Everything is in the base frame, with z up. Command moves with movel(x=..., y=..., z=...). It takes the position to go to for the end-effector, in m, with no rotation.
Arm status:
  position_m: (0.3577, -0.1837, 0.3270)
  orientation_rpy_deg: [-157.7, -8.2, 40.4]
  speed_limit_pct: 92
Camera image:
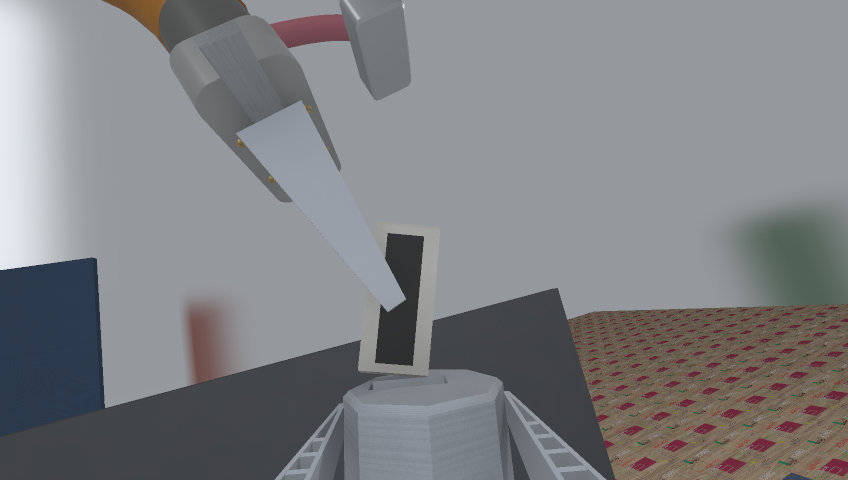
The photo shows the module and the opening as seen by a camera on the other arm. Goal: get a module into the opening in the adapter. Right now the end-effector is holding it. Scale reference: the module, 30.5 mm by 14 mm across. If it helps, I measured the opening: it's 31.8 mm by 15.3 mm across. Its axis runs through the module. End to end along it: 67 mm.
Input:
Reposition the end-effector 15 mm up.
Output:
movel(x=0.3577, y=-0.1837, z=0.3420)
